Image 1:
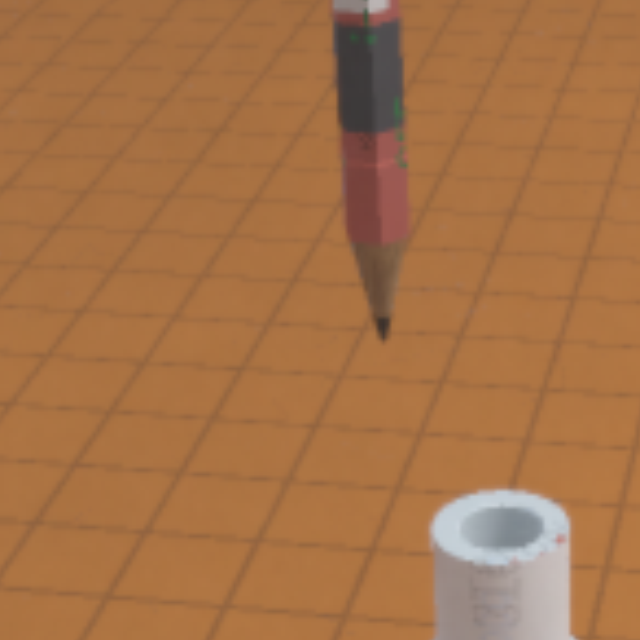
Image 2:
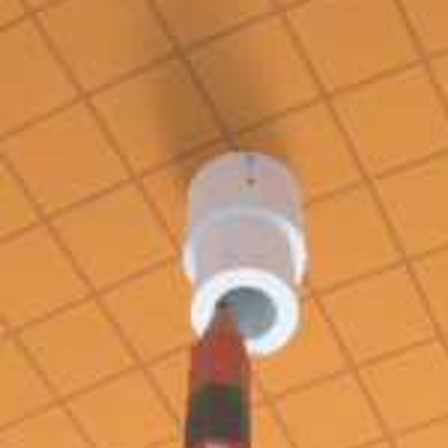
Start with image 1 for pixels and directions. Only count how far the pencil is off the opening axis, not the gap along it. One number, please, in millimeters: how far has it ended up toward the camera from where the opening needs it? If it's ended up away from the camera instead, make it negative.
-6.9 mm
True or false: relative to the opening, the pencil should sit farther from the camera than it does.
False
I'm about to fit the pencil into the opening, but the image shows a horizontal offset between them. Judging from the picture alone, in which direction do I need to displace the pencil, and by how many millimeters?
Right, 14.2 mm.
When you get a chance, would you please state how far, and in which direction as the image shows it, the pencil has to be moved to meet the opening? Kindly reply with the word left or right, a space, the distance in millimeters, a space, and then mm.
right 14.2 mm
